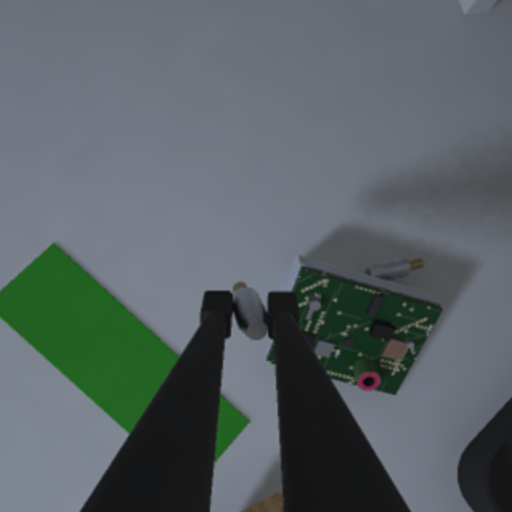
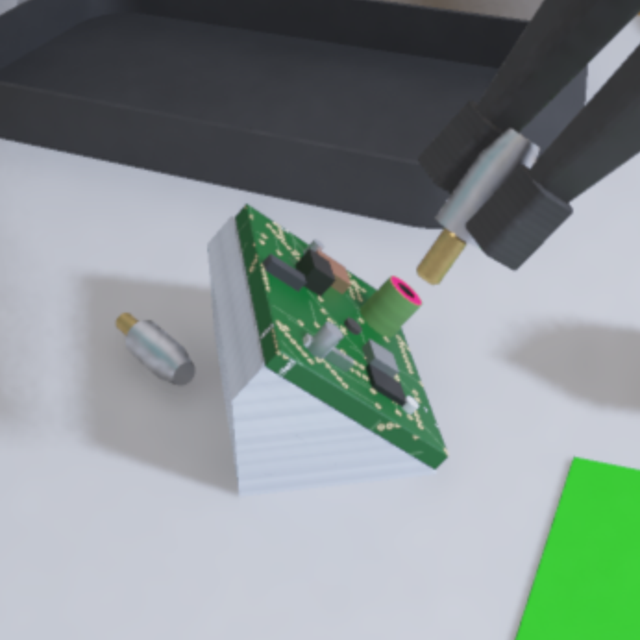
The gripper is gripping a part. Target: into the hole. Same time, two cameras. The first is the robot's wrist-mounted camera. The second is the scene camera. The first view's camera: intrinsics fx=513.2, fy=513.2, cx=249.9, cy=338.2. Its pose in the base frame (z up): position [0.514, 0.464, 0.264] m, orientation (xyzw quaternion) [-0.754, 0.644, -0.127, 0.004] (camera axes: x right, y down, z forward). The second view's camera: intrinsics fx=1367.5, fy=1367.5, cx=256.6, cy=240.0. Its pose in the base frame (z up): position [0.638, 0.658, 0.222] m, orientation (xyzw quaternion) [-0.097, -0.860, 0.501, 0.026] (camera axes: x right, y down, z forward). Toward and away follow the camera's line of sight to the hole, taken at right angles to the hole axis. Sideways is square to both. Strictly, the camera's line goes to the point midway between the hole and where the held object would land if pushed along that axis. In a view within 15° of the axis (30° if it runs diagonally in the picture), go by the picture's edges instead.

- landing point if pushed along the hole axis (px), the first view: [241, 257]
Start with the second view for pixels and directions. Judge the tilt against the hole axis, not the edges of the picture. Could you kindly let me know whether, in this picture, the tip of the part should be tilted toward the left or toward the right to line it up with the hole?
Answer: The tip should be tilted toward the left.
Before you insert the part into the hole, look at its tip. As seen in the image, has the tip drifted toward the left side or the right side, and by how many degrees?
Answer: The right side, 8 degrees
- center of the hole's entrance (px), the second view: [406, 290]
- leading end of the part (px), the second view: [425, 279]
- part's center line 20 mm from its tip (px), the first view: [249, 312]
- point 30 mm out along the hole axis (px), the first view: [382, 421]
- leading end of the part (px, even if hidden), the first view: [239, 287]
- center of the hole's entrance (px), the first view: [368, 381]
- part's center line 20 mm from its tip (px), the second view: [485, 194]
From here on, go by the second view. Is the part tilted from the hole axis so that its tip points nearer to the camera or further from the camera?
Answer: nearer
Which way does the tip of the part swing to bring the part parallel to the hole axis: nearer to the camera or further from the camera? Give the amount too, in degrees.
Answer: 8 degrees further
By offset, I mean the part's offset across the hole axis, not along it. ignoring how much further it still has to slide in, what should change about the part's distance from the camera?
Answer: make it farther
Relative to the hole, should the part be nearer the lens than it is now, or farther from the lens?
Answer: Farther
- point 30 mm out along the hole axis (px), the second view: [484, 207]
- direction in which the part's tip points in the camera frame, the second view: [-0.55, 0.82, 0.18]
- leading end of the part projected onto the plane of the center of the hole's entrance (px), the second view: [326, 384]
